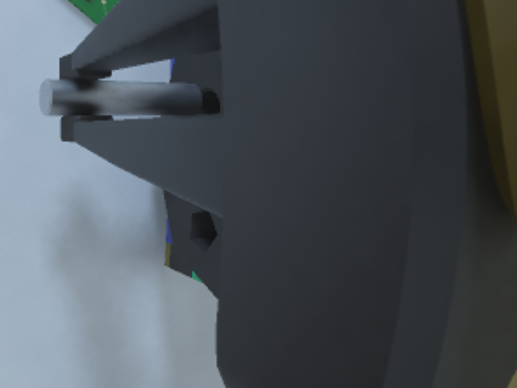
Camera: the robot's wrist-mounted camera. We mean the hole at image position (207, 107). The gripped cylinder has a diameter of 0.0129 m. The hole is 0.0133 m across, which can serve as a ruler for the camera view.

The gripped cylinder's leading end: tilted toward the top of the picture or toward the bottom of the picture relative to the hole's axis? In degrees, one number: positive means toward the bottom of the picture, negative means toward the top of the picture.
-1
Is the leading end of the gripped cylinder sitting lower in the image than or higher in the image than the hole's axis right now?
higher
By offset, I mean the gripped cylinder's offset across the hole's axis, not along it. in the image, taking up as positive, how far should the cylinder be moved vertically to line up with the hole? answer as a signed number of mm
-2.8 mm
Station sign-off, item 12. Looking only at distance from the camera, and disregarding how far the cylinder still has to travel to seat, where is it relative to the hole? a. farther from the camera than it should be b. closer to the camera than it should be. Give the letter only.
a
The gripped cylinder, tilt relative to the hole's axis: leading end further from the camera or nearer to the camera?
nearer
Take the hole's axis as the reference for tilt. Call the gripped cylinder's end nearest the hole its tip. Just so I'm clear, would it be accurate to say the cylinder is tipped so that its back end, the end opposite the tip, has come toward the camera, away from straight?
No
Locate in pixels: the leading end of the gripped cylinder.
(193,99)
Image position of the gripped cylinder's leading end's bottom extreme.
(193,114)
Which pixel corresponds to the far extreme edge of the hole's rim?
(196,106)
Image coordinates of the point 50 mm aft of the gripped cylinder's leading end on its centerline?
(80,97)
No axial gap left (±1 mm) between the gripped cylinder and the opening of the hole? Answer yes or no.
yes
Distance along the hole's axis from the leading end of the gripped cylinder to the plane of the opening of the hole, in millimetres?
0.4 mm
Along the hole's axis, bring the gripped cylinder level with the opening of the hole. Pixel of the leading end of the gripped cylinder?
(194,99)
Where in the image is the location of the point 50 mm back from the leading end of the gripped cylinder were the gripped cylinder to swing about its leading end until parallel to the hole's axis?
(82,96)
